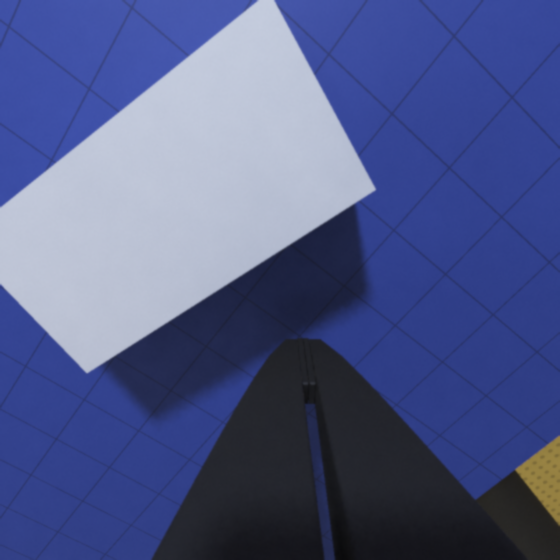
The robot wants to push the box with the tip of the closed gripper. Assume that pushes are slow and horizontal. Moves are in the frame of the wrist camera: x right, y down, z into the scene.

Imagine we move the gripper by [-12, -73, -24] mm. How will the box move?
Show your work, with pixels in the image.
The push goes from [302, 346] to [273, 161].
In the image, it goes mostly up.
The center of mass is at [178, 210]. Projected to the push's height, it's at [182, 208].
The push's line passes right of the center of mass.
Pushing up, right of the center of mass, turns it counterclockwise.
Answer: It slides, and turns counterclockwise by about 30° (seen from above).

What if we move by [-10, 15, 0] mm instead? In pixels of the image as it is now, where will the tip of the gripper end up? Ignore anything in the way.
[280, 380]

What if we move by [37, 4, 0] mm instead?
[385, 355]
